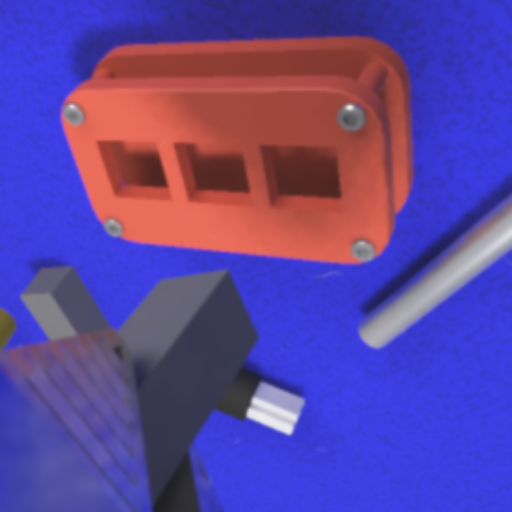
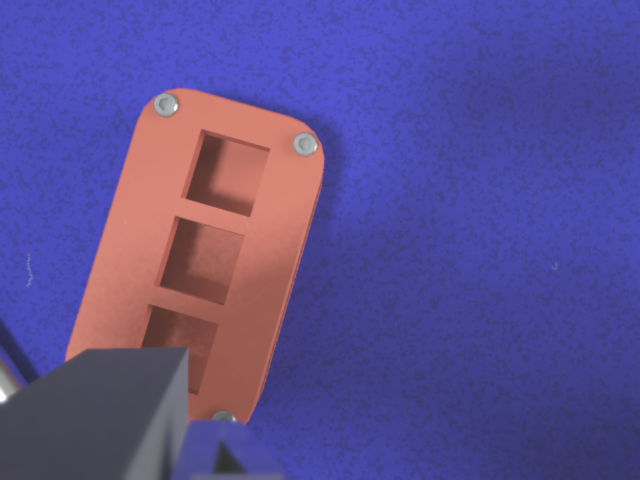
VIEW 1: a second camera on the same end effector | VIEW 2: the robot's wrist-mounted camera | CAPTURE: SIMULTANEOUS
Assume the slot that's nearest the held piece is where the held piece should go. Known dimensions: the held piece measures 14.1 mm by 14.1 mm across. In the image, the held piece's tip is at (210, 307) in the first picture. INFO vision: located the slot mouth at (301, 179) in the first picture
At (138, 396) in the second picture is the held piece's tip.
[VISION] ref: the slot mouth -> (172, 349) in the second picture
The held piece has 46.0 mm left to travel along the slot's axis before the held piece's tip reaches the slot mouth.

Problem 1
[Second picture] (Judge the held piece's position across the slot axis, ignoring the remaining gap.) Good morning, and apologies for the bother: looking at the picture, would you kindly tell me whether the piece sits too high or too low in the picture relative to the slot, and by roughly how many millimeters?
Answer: Too low, by 1.8 mm

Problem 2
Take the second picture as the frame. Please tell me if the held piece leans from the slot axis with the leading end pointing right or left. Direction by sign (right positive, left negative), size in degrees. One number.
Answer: -8

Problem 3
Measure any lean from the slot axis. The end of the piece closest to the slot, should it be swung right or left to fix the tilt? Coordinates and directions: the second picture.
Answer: It should be swung right.
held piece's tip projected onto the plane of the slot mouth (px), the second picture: (199, 357)
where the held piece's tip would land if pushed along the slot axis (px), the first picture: (298, 154)
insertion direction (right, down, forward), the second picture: [0.00, 0.06, 1.00]

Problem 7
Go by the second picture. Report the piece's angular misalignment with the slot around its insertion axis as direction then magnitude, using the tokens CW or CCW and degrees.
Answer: CCW 16

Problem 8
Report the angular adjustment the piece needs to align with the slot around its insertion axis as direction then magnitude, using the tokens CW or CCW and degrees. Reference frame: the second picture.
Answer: CW 16
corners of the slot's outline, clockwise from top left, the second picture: (148, 303), (218, 324), (197, 395), (126, 374)
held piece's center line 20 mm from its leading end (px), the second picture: (111, 436)
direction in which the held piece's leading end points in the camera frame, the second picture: [-0.14, 0.02, 0.99]
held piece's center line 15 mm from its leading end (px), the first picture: (171, 359)

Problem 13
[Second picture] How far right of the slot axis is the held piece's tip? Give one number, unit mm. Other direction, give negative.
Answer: 5.8

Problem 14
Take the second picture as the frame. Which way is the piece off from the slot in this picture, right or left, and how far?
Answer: Right, 5.8 mm
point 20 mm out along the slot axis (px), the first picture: (268, 239)
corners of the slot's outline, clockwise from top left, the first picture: (259, 145), (336, 147), (343, 213), (270, 208)
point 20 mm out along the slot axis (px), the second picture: (147, 360)

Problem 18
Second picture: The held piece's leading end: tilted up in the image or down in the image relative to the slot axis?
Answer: up

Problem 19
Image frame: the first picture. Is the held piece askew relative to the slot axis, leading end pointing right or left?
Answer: right

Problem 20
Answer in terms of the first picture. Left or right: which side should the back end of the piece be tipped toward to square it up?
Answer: Right
